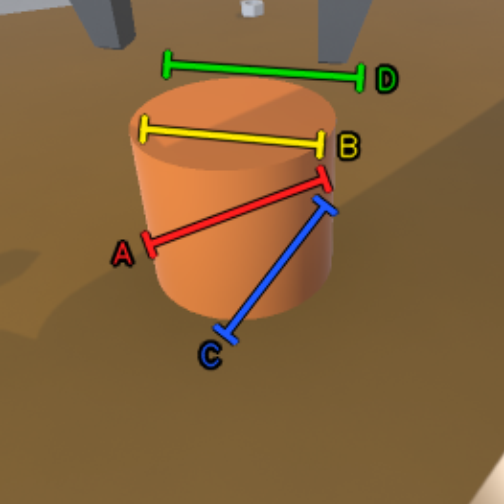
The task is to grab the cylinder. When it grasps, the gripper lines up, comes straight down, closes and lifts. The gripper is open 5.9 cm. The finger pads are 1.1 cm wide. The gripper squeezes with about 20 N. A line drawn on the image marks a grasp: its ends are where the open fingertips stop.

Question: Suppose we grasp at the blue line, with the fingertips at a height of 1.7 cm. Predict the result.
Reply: A finger hits the cylinder on the way in.
